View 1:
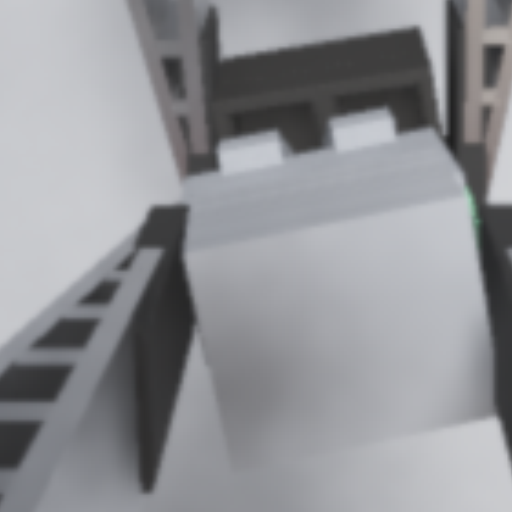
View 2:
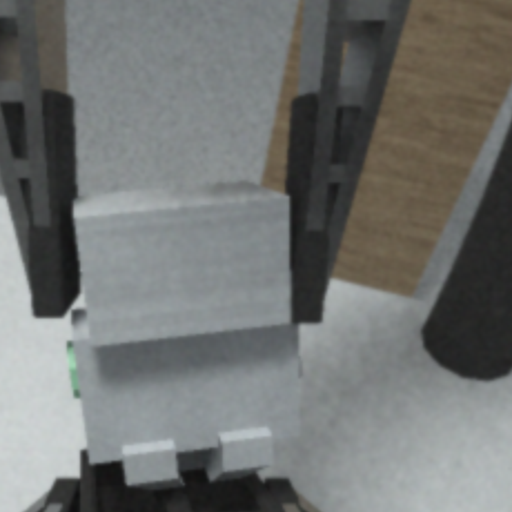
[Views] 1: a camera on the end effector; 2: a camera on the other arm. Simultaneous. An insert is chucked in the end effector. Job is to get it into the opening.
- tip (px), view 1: [316, 195]
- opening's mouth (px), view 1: [339, 188]
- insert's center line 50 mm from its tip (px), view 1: [343, 315]
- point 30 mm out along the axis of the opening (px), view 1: [341, 269]
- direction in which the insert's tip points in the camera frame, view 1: [-0.07, -0.17, 0.98]
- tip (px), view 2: [189, 463]
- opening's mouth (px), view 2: [171, 478]
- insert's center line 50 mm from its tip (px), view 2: [172, 231]
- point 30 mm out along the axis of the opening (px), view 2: [172, 345]
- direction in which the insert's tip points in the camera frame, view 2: [0.07, 0.91, 0.40]
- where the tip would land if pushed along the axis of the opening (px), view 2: [189, 479]
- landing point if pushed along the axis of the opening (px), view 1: [316, 186]
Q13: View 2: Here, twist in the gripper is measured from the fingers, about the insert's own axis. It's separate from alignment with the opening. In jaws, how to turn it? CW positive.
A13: +10°
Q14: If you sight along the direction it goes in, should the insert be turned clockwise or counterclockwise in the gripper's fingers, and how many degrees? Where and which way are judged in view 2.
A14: Clockwise, 10 degrees
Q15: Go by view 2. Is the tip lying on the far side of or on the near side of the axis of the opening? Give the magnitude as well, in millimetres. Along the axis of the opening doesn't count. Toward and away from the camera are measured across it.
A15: near side, 0.5 mm
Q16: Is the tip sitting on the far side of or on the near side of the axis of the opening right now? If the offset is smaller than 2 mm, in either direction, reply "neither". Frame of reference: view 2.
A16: neither
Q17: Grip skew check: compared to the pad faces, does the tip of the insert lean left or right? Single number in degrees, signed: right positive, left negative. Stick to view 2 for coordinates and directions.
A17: 5
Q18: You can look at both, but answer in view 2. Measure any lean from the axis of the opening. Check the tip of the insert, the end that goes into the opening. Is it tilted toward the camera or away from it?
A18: Away from it
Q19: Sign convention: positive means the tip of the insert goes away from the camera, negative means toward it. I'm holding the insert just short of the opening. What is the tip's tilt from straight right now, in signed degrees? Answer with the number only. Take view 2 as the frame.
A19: 6
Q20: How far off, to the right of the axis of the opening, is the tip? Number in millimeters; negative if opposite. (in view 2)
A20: 4.1
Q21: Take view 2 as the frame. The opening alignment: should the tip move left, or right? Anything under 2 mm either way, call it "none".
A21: left
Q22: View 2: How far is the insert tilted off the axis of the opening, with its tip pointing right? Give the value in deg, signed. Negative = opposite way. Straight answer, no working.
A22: 5
